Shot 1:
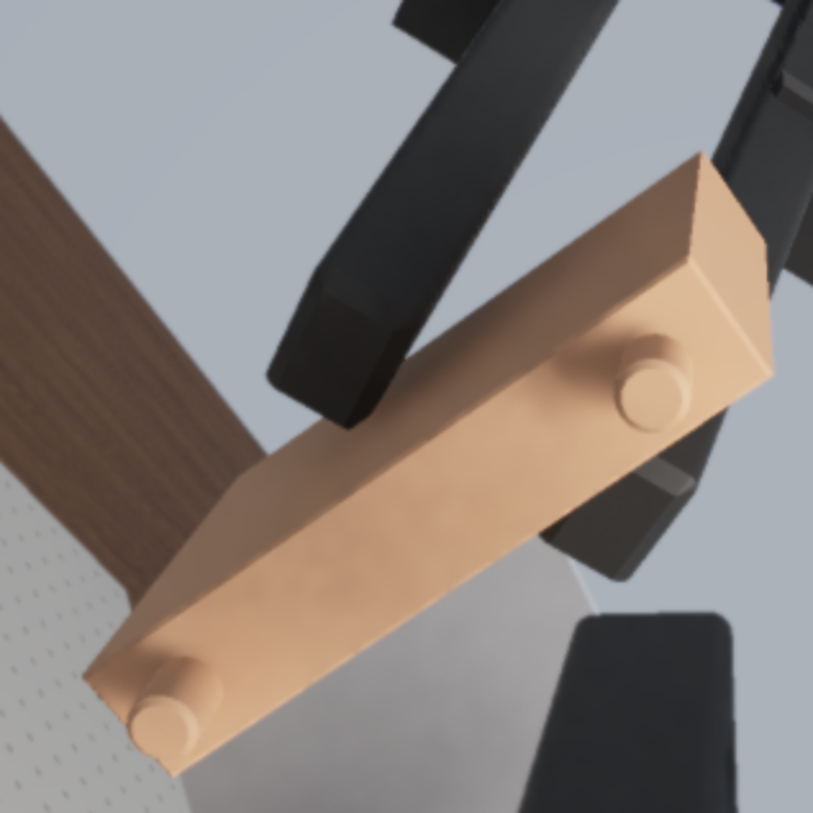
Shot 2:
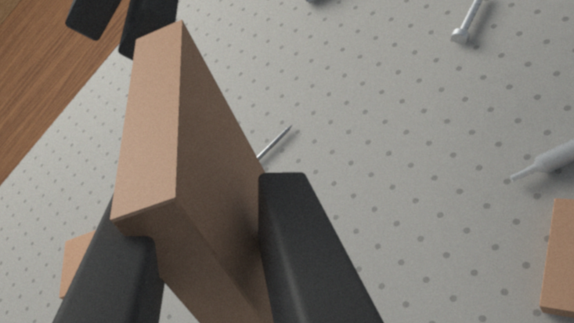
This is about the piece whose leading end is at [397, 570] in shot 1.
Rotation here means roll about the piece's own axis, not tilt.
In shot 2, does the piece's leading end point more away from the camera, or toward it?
Away

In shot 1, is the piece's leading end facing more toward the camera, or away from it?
Toward

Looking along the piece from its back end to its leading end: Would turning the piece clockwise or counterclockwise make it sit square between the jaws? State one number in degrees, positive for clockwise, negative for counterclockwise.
24

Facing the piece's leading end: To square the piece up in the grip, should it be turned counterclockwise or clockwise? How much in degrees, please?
Counterclockwise, 24°
